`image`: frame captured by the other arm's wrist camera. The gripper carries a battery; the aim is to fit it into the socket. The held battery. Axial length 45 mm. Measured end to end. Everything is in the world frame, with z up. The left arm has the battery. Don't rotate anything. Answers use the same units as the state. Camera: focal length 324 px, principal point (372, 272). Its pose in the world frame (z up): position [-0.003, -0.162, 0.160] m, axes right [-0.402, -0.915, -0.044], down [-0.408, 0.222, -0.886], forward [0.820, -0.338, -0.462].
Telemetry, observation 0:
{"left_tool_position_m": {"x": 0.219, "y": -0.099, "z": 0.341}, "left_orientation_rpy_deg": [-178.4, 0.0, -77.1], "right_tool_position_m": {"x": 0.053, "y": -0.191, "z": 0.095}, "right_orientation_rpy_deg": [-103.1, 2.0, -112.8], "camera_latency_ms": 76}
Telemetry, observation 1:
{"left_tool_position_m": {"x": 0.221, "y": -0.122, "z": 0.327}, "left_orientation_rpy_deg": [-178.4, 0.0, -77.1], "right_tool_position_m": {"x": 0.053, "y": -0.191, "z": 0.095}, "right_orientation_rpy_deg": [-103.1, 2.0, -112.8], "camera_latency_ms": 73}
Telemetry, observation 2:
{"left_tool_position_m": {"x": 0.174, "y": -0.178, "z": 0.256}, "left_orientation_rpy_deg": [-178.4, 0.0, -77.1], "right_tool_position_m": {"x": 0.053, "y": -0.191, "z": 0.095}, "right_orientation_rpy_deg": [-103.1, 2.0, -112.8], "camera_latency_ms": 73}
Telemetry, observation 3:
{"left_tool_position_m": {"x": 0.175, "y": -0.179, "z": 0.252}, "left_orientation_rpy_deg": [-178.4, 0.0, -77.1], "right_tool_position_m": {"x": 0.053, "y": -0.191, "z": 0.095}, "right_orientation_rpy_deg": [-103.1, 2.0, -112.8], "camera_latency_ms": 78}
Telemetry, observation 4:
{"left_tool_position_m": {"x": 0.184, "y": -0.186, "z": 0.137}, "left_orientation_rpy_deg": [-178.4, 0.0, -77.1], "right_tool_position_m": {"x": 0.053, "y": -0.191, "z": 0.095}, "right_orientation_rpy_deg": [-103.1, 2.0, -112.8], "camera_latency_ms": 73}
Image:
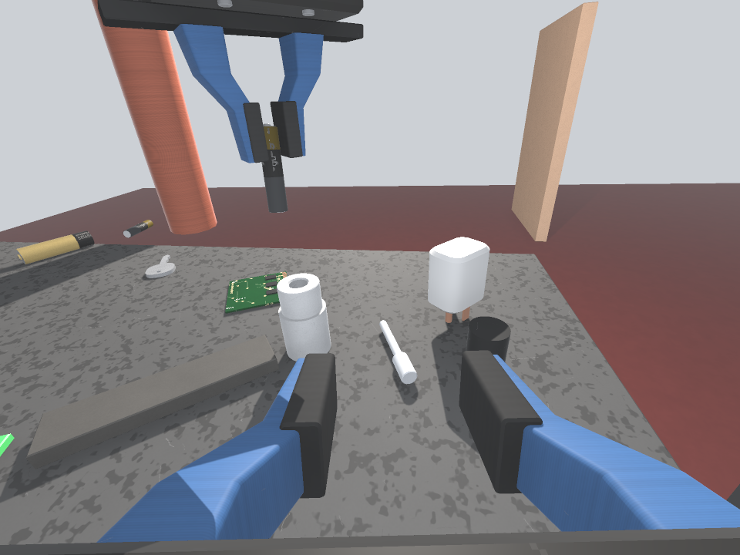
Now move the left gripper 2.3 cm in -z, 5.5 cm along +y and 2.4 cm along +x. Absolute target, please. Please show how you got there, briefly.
Now at {"x": 0.184, "y": -0.186, "z": 0.137}
Move by {"x": 0.024, "y": 0.055, "z": -0.023}
x: 0.184 + 0.024 = 0.208
y: -0.186 + 0.055 = -0.131
z: 0.137 - 0.023 = 0.114
So: {"x": 0.208, "y": -0.131, "z": 0.114}
